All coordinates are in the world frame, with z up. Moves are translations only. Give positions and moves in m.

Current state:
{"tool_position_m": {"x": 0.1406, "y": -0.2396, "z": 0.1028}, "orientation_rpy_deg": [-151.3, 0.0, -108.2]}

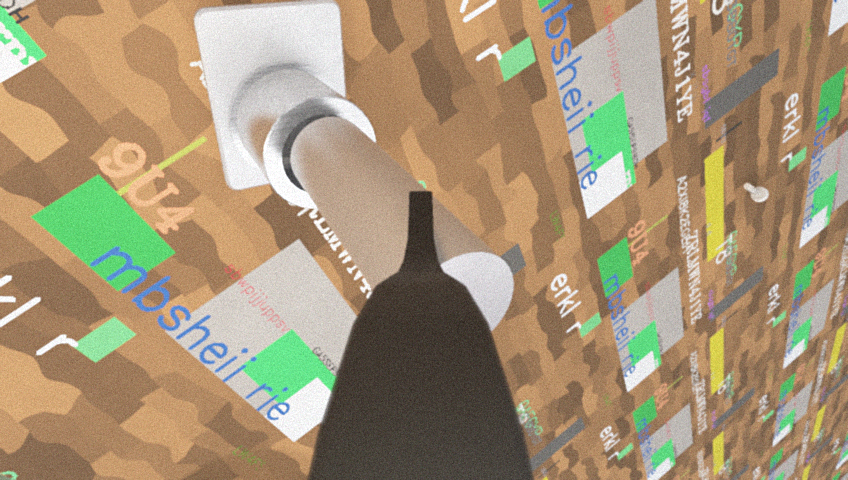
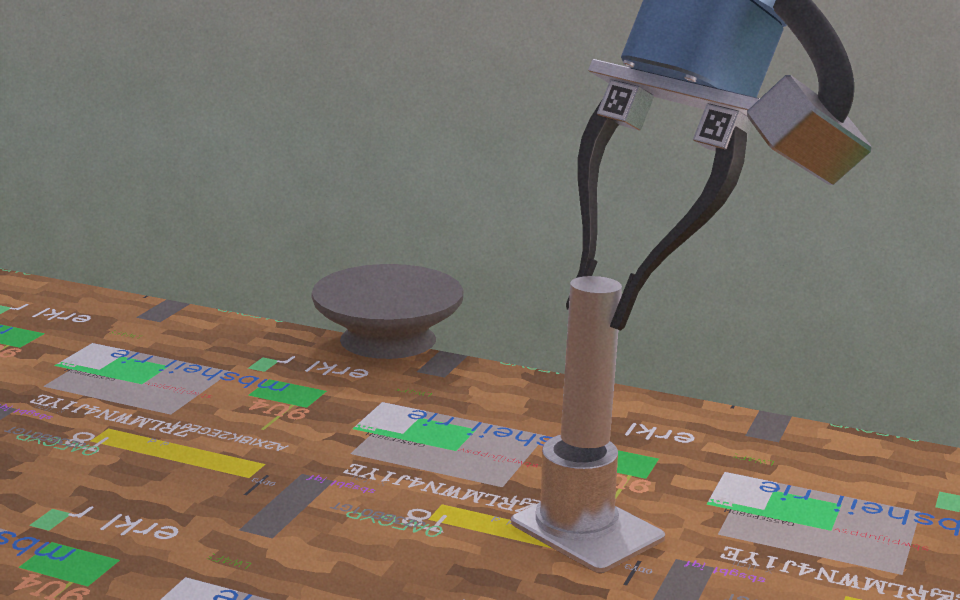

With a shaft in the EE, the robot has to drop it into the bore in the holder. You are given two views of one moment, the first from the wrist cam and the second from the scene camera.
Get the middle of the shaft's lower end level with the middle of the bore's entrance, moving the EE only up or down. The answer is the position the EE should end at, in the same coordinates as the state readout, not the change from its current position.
{"x": 0.1406, "y": -0.2396, "z": 0.0958}
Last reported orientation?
[-151.3, 0.0, -108.2]
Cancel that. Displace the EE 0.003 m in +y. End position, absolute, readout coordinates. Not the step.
{"x": 0.1406, "y": -0.2366, "z": 0.1028}
